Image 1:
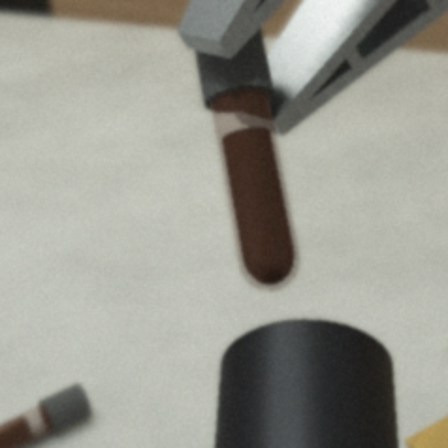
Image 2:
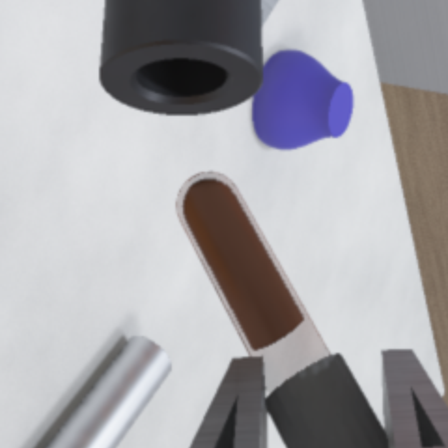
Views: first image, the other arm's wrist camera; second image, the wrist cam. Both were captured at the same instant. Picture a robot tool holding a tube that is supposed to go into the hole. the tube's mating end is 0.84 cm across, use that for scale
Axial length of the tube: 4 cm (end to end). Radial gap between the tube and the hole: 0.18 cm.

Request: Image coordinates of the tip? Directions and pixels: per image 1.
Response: (275, 289)

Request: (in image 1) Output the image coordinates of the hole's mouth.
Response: (306, 366)

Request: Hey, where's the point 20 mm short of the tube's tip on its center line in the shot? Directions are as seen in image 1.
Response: (248, 150)

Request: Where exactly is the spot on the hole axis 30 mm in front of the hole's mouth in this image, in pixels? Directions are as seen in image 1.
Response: (307, 184)

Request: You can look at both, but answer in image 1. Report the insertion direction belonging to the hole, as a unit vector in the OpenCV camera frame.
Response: [-0.01, 0.67, -0.74]

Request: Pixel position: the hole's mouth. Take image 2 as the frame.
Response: (181, 82)

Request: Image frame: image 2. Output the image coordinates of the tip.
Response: (194, 177)

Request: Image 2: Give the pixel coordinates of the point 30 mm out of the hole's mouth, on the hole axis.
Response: (175, 316)

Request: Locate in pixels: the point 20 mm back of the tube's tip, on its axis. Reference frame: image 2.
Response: (269, 316)

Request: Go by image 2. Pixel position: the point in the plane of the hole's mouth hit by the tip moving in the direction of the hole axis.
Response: (195, 95)

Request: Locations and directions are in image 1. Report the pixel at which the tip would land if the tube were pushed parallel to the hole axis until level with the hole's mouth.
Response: (272, 367)

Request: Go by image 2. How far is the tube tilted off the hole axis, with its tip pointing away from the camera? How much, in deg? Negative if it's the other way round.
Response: 3

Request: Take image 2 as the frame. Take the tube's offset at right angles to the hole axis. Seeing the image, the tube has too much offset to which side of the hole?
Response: The right

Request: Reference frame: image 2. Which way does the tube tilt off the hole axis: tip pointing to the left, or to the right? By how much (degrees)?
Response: 27° left

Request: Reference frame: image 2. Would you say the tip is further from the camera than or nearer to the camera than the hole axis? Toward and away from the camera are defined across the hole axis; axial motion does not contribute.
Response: Further

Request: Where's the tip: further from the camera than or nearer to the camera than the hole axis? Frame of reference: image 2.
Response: Further

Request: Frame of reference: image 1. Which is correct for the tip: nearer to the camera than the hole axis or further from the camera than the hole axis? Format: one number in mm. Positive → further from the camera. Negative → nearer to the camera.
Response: 1

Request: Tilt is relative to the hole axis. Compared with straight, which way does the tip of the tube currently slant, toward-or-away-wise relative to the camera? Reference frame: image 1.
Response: Away from the camera

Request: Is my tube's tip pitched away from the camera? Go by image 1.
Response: Yes.
